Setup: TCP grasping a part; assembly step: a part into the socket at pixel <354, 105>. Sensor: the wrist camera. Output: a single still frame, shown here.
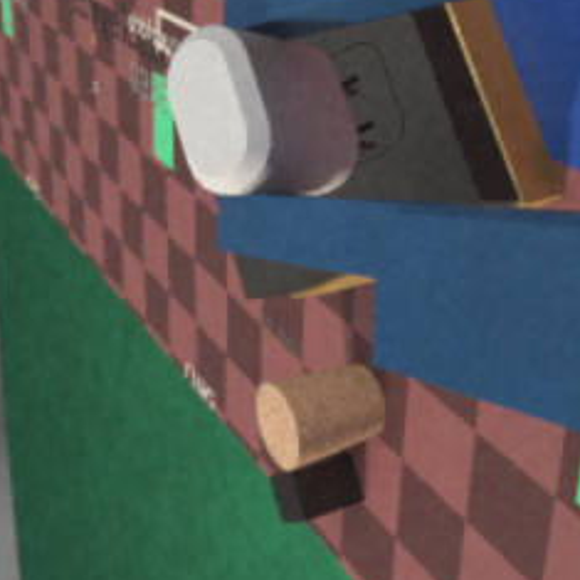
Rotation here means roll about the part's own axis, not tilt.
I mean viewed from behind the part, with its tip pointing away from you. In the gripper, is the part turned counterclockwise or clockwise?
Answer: Counterclockwise
